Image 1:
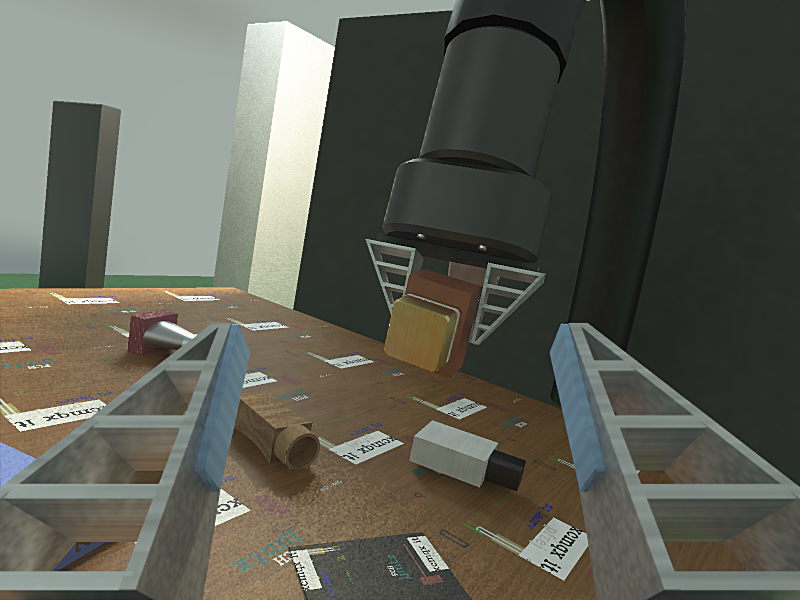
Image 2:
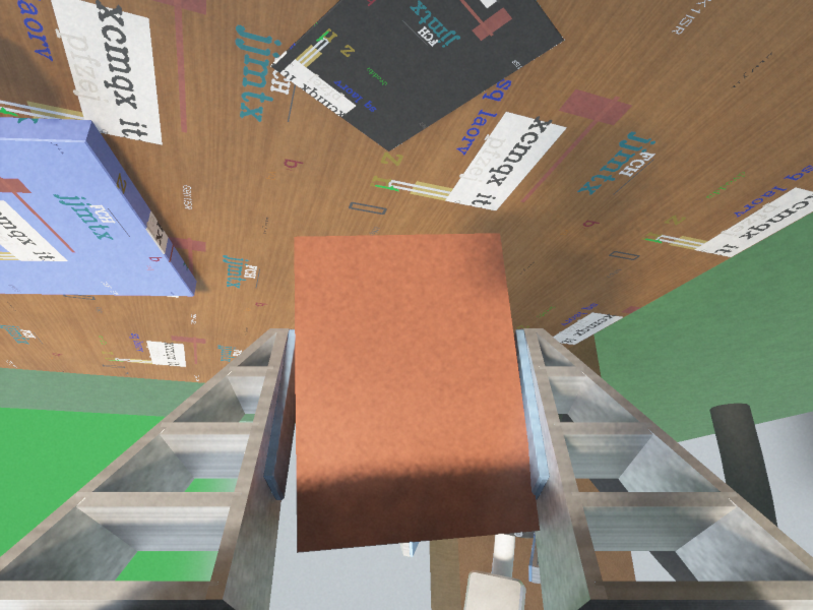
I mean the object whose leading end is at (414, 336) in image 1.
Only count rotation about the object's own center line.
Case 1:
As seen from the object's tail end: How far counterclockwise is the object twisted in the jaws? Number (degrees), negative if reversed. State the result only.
4

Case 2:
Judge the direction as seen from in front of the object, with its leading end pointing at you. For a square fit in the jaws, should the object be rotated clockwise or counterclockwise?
counterclockwise

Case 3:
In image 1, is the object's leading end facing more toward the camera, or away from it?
toward

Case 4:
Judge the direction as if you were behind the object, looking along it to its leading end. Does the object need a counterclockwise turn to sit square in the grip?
no

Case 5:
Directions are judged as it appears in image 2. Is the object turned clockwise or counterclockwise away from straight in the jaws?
counterclockwise
